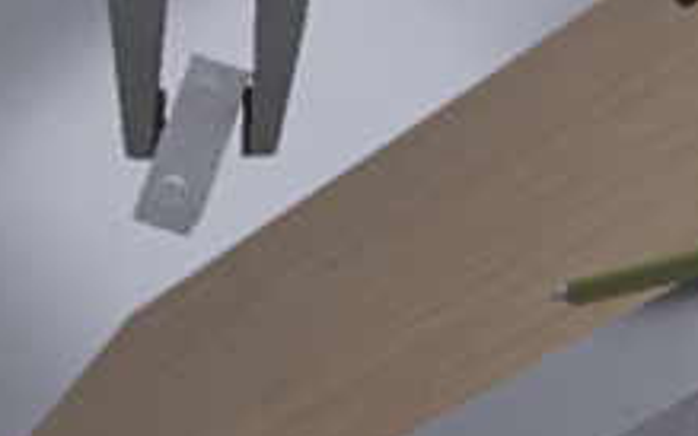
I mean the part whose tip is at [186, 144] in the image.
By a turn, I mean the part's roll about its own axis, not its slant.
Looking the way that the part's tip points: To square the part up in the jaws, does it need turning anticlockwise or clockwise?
clockwise

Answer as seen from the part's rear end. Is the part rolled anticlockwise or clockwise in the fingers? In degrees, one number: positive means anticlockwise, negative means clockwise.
18.5
